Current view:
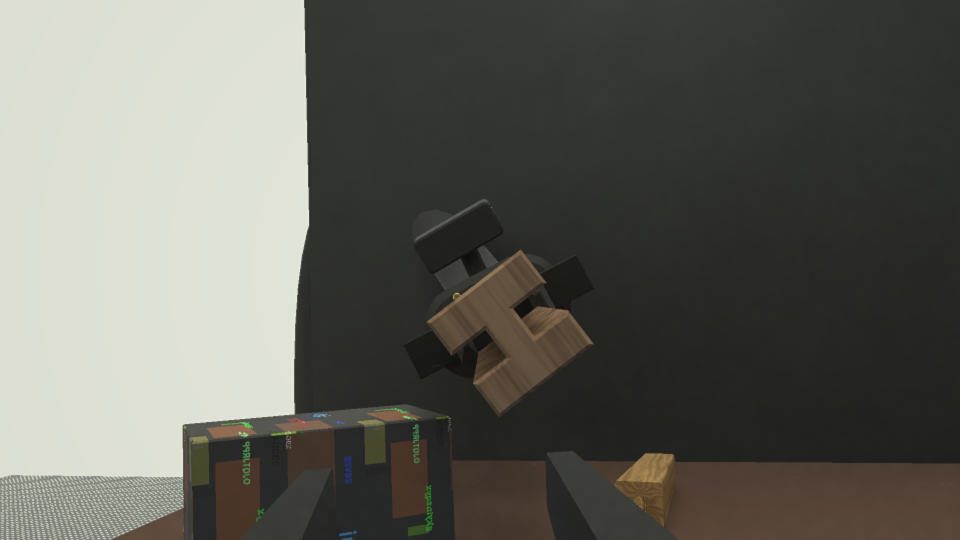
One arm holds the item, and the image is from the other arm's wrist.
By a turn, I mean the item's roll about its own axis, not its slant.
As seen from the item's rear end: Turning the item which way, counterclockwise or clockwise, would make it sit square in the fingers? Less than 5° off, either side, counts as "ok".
Counterclockwise
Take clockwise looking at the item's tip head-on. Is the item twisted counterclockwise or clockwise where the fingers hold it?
Counterclockwise
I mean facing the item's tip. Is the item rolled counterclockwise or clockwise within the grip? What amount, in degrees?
10.1° counterclockwise
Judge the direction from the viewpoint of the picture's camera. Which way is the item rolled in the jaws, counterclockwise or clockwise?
Counterclockwise
